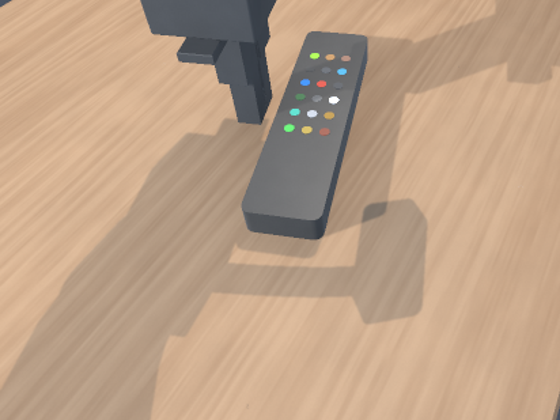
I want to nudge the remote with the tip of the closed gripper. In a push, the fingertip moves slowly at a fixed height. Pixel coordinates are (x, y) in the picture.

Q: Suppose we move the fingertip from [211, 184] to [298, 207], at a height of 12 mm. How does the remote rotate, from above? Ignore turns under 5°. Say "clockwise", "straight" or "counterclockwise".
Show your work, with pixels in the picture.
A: In the picture, it goes mostly right.
The center of mass is at [314, 120].
The push's line passes below the center of mass.
Pushing right, below the center of mass, turns it counterclockwise.
Answer: counterclockwise
